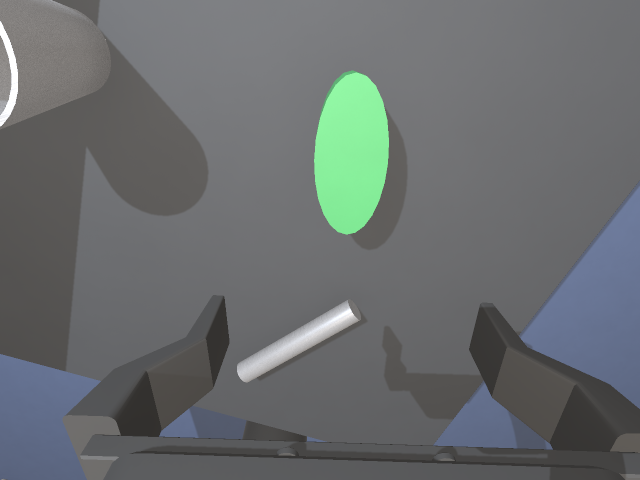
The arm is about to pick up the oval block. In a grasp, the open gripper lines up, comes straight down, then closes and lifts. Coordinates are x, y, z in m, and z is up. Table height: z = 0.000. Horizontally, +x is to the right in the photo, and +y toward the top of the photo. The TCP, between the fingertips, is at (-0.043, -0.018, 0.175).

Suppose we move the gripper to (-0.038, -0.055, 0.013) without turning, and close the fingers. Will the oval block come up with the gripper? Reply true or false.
false

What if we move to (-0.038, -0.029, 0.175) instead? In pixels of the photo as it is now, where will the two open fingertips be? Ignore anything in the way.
(243, 343) and (482, 350)

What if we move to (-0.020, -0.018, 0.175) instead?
(288, 321) and (537, 328)
